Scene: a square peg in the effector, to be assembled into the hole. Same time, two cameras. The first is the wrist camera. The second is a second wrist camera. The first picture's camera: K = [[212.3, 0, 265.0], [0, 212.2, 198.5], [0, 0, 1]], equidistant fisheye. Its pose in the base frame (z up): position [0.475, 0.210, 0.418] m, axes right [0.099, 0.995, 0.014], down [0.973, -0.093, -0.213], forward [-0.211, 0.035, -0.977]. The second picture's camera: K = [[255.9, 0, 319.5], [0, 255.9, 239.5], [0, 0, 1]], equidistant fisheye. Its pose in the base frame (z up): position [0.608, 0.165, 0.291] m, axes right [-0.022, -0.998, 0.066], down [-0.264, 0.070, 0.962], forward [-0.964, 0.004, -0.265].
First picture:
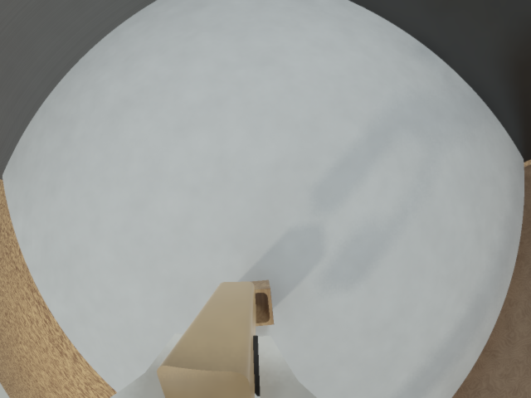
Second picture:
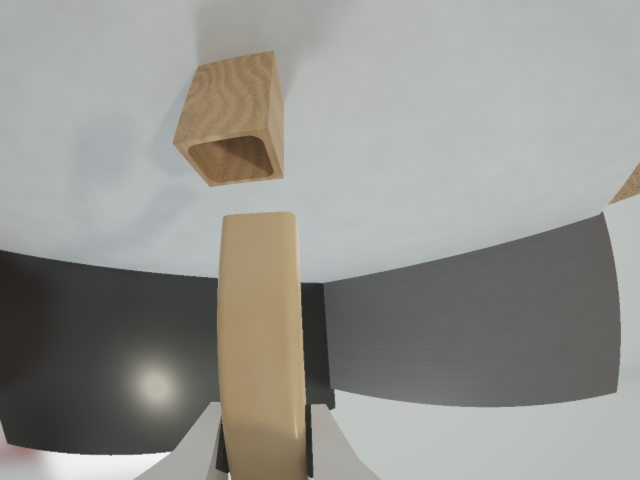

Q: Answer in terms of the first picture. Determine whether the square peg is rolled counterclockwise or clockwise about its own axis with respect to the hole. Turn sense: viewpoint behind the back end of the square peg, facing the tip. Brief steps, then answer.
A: Across its tip, its midline runs from [219, 298] to [255, 298]
Matched to the hole, that would run from [219, 299] to [255, 297]
So it's rolled about 2° clockwise
Final answer: clockwise

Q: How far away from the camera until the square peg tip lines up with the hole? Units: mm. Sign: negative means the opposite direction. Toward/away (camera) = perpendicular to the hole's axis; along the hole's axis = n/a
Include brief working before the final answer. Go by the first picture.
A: The first picture: tip at [237, 298], hole at [252, 308]
The second picture: tip at [263, 227], hole at [232, 162]
Let g be the gap along the axis, d the offset away from the first picture's camera, and s the offset to the right in the first picture
s ≈ -13.8 mm
In the first picture it looks -5.9 mm out along the axis: 0.3 g + 0.95 d + 0.11 s = -5.9
In the second picture it looks 24.3 mm out along the axis: 0.84 g - 0.54 d + 0.01 s = 24.3
Solving: g = 21.7 mm, d = -11.5 mm
Final answer: 11.5

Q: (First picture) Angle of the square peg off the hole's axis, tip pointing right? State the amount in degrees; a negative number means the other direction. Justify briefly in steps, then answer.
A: Tip at [237, 298]
50 mm back along its center line: [228, 326]
If it were straight, that would be at [226, 321]
The difference has a component of 3.6 px right
At about 1.89 px/mm, that's 3.6 / 1.89 = 1.9 mm
Its back end leans asin(1.9 / 50) = 2° that way, so its tip points left
Final answer: -2

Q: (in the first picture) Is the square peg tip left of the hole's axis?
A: yes

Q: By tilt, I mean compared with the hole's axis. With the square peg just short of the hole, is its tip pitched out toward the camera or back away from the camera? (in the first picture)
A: Out toward the camera

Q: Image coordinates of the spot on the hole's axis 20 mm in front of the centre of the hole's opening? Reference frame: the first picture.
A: [251, 316]

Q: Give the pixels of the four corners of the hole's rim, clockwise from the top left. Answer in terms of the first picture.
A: [234, 294], [267, 291], [270, 322], [237, 324]

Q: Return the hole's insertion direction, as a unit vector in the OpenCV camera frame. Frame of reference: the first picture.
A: [-0.01, 0.21, 0.98]

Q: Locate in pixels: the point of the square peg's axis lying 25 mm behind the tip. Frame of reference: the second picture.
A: [262, 291]

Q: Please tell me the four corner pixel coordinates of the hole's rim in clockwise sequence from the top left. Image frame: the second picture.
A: [182, 147], [260, 133], [275, 176], [212, 183]

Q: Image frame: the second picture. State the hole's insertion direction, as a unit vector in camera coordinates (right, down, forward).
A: [-0.07, -0.96, 0.27]

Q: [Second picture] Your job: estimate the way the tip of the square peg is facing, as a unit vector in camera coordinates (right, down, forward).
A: [-0.05, -0.94, 0.33]

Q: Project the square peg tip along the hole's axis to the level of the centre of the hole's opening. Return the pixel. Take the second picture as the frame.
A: [263, 179]

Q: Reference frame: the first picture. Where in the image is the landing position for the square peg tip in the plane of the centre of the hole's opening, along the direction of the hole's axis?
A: [240, 292]

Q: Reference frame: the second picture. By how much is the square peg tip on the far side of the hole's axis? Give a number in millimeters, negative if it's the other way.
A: 12.3

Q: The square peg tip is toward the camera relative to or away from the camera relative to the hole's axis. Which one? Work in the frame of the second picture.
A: away
